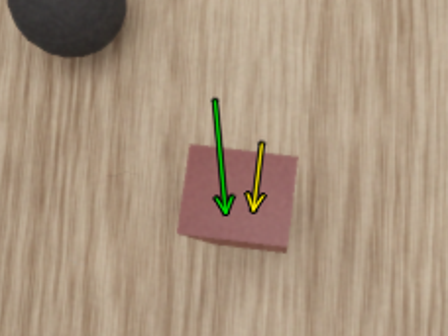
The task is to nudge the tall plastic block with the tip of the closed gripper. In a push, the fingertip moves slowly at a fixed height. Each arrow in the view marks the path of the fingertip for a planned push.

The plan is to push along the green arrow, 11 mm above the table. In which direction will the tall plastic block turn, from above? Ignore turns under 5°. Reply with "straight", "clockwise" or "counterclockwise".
counterclockwise
